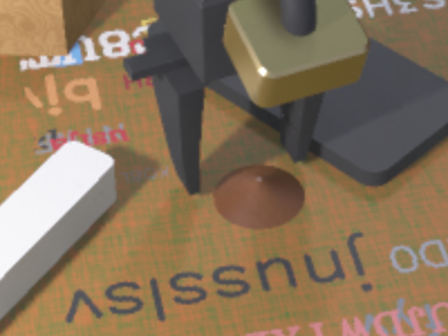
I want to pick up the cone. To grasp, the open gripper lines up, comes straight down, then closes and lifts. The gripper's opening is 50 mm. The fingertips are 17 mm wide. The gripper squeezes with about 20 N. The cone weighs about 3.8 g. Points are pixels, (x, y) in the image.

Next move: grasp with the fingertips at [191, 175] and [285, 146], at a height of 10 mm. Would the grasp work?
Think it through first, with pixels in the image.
Way in: clear.
Between the pads: nothing. They close 3 mm short of it.
Answer: No.
